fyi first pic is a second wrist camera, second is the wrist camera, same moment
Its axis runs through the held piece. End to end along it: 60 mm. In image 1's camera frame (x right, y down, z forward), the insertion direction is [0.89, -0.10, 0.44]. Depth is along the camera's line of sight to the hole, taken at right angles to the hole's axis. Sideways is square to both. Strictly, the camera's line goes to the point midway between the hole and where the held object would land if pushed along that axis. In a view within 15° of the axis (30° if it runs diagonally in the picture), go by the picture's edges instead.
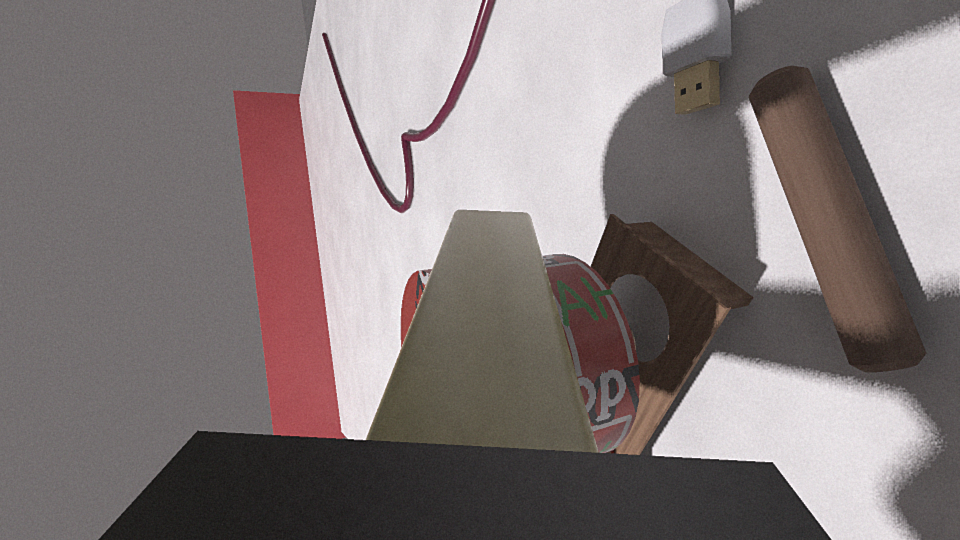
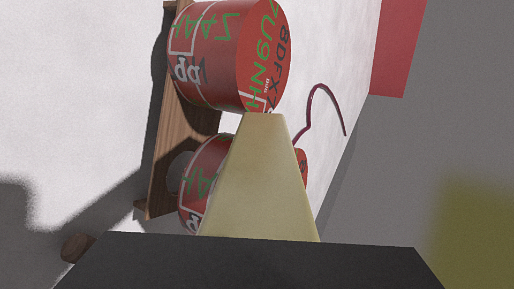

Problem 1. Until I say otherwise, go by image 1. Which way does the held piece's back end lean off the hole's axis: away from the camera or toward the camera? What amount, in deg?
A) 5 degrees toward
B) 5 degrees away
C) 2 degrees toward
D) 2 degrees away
D
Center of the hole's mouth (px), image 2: (185, 173)
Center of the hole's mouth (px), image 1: (631, 318)
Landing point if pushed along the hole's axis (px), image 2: (179, 170)

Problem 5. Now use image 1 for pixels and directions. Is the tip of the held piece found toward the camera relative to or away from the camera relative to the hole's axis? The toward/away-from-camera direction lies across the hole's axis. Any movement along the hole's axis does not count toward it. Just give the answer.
Toward
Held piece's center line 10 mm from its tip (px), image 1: (587, 346)
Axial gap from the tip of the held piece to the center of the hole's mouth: 10.9 mm
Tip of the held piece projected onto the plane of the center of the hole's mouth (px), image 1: (640, 335)
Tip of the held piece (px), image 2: (193, 175)
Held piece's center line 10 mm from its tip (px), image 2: (206, 180)
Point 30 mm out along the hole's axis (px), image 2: (224, 187)
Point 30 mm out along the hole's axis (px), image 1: (555, 333)

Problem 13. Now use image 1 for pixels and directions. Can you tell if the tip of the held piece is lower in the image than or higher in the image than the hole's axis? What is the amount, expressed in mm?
Lower, 5.8 mm
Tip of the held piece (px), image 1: (614, 341)

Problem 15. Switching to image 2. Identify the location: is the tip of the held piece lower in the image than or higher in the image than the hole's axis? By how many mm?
Higher, 0.3 mm

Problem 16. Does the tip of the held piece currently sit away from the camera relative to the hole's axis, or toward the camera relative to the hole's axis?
Toward
